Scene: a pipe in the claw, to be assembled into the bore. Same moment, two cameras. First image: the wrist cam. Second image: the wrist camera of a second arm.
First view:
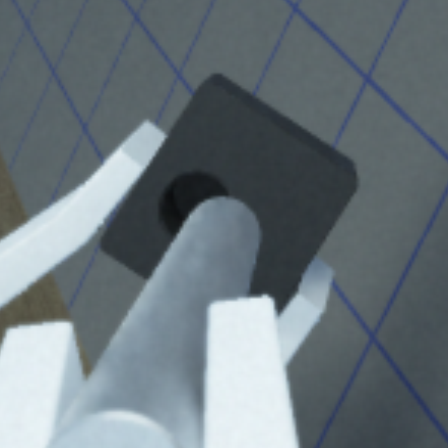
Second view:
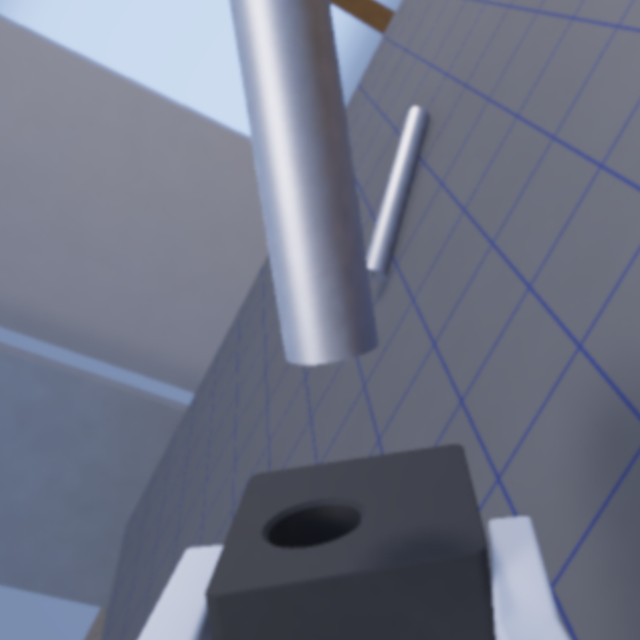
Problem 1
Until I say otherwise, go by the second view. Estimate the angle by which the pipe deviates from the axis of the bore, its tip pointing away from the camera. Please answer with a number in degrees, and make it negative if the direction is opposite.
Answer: -1
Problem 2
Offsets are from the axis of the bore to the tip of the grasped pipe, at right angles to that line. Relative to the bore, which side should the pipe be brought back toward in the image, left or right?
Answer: Left
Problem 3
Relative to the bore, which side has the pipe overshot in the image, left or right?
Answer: Right
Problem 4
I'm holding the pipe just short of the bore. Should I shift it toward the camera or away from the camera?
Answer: I should shift it toward the camera.
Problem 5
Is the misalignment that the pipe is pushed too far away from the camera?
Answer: Yes
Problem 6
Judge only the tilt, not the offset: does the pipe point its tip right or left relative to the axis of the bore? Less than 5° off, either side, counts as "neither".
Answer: neither
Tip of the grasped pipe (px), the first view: (222,236)
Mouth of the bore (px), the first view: (196,210)
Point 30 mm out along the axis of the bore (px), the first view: (181,239)
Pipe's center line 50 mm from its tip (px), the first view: (196,297)
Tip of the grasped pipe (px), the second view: (333,350)
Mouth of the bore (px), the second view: (314,521)
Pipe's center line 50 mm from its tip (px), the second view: (283,21)
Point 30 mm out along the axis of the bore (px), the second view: (286,337)
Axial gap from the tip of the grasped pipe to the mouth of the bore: 26.0 mm
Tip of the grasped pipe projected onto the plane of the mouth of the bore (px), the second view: (354,505)
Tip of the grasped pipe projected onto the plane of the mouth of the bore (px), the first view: (231,211)
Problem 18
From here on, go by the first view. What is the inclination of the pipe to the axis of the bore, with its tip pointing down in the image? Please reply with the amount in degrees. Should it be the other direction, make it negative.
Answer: 1
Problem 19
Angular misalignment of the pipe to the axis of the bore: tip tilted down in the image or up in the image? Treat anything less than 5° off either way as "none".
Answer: none
